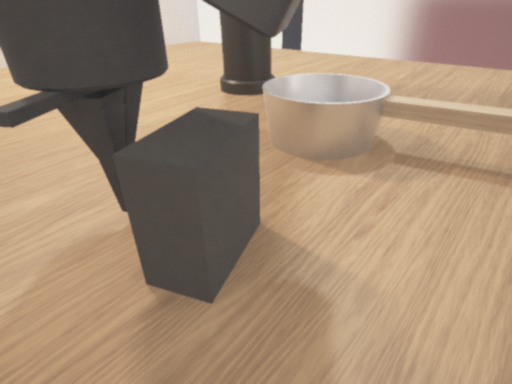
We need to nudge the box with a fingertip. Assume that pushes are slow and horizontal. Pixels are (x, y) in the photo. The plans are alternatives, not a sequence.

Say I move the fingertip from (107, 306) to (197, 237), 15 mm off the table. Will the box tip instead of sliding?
No

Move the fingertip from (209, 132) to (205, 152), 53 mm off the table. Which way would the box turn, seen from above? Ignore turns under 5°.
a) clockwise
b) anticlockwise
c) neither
c
